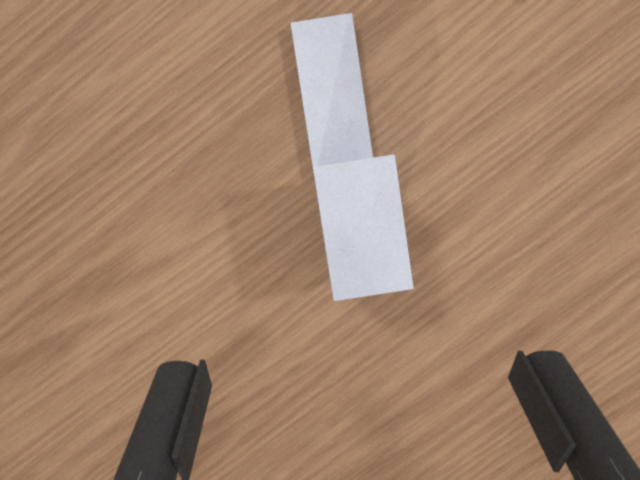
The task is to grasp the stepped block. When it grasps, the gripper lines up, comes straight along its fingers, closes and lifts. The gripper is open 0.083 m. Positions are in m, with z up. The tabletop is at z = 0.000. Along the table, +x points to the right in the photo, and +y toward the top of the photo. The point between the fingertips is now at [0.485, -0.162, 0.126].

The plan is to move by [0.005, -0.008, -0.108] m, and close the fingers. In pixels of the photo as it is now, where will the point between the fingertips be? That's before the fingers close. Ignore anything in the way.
[349, 305]

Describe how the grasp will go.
The fingers miss it, and close on air.

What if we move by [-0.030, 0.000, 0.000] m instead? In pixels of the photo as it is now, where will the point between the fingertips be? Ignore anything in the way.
[252, 368]
